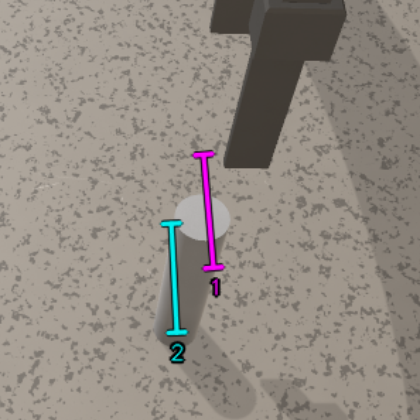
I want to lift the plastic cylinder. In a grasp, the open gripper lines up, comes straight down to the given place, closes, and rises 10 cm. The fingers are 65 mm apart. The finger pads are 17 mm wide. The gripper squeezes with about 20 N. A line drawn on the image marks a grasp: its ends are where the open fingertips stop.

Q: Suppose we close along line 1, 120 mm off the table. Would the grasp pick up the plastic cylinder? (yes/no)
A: no
